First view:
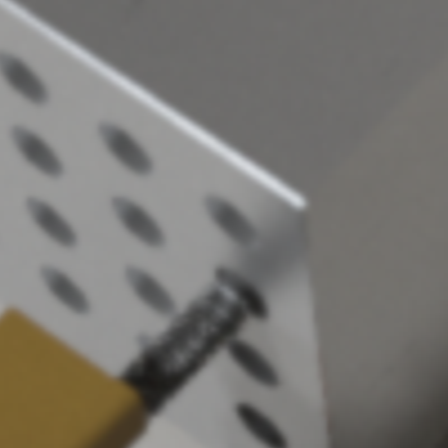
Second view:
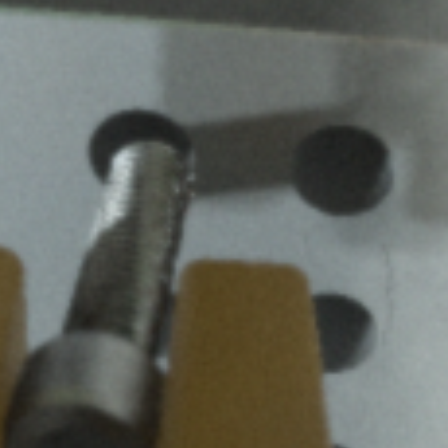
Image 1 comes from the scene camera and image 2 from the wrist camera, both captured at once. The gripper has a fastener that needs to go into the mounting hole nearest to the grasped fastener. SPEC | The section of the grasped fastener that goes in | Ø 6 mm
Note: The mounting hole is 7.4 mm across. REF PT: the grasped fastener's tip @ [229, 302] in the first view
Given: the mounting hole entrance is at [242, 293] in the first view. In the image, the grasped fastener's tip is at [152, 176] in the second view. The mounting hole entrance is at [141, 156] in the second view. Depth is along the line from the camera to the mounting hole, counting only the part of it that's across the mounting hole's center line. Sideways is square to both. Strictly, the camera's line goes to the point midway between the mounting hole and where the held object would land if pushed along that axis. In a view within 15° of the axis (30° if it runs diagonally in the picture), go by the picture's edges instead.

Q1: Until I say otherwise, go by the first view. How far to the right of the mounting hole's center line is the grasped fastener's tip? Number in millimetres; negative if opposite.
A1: -0.4
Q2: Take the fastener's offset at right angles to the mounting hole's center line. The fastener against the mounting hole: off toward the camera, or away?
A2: away
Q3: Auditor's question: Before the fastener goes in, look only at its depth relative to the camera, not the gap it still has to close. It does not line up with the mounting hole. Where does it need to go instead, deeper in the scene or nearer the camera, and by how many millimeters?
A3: Nearer the camera, 1.1 mm
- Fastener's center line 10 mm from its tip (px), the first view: [165, 366]
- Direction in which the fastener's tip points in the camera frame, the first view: [0.62, -0.67, 0.41]
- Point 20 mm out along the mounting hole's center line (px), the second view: [109, 325]
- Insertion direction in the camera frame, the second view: [-0.03, -0.63, 0.78]
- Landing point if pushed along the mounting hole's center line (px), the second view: [154, 167]
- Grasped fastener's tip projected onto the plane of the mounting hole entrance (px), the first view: [237, 294]
